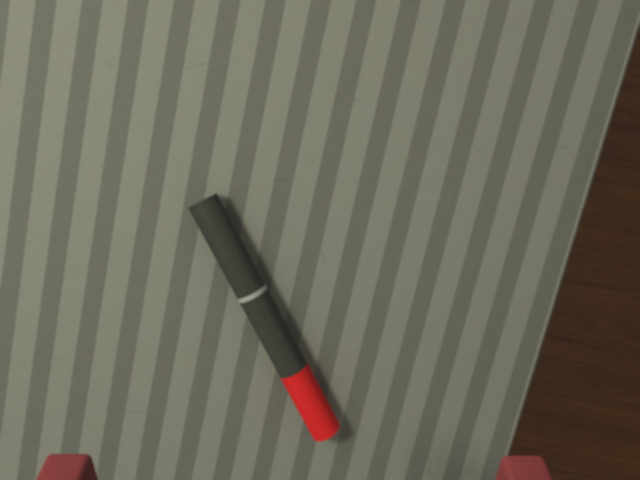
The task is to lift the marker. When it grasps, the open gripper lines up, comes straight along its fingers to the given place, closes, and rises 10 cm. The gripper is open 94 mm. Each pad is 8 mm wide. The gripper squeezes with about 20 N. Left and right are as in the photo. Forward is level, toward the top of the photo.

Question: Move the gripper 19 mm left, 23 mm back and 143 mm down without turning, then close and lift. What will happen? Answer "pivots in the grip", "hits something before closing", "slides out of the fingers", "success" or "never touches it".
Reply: never touches it
